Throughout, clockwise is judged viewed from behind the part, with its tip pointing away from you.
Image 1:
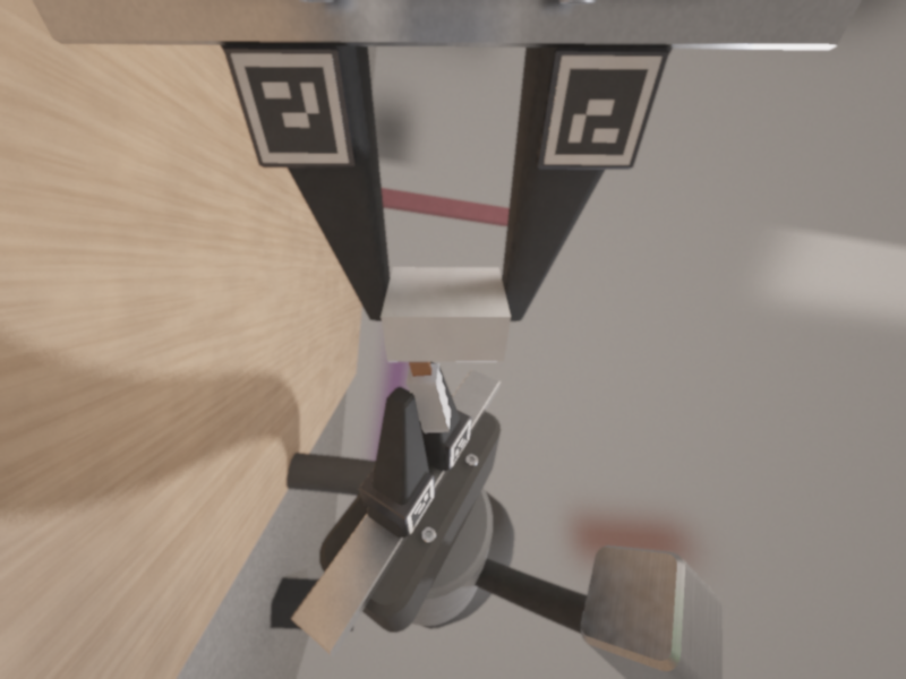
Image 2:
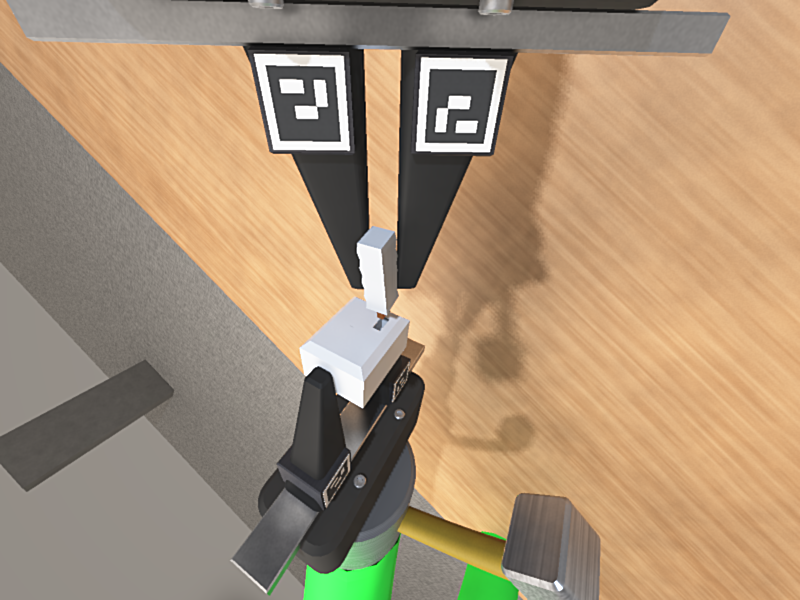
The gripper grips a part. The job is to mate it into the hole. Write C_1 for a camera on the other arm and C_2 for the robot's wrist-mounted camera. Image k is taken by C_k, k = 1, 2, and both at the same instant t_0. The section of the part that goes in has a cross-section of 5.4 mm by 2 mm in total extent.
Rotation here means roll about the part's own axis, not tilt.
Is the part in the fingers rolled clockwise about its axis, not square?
yes
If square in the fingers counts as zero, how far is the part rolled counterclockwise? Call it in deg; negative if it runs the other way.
-27
